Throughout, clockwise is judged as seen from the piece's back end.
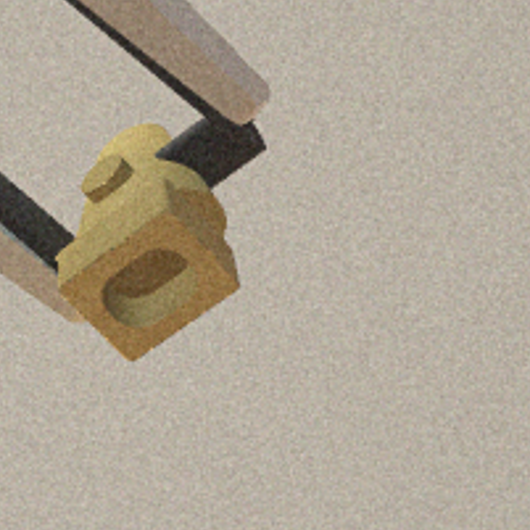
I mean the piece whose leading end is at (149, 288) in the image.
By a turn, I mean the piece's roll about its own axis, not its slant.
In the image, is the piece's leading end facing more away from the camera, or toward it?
toward
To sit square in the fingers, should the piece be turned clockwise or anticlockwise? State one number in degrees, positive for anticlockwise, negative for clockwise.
-16
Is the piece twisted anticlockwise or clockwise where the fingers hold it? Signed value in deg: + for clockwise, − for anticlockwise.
-16
